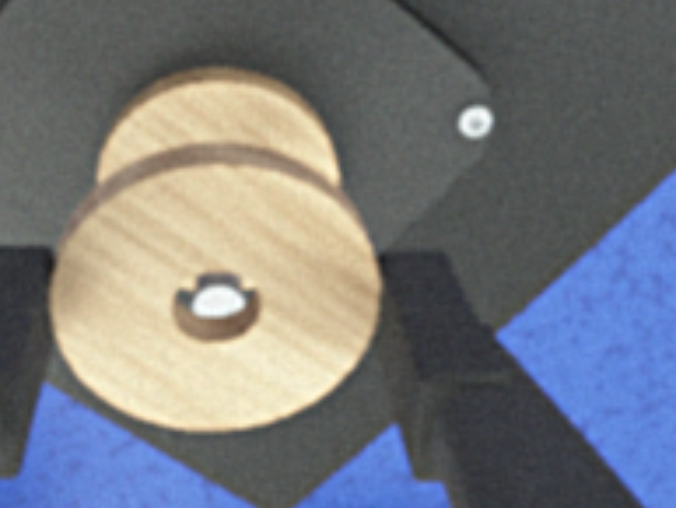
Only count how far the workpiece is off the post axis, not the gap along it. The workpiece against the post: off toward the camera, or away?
toward the camera

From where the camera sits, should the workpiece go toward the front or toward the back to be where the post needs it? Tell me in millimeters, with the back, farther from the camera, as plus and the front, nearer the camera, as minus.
+12.6 mm

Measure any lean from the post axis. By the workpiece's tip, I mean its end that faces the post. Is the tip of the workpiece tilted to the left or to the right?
The tip is tilted to the left.

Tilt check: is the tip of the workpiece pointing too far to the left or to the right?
left
